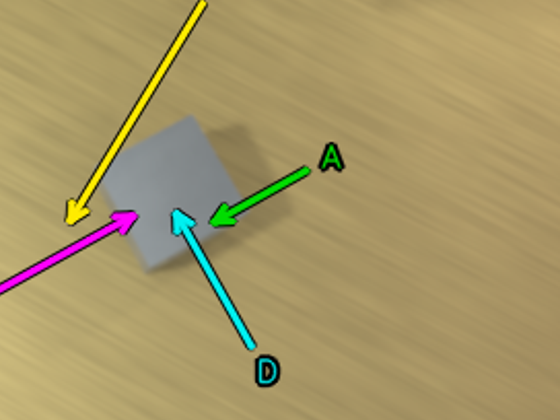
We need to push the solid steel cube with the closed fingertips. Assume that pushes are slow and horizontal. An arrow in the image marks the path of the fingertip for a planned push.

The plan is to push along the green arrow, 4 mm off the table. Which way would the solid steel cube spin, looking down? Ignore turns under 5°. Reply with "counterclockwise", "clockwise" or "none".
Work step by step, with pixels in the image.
The push goes from (306, 170) to (214, 222).
In the image, it goes mostly left.
The center of mass is at (168, 197). Projected to the push's height, it's at (165, 202).
The push's line passes below the center of mass.
Pushing left, below the center of mass, turns it clockwise.
Answer: clockwise
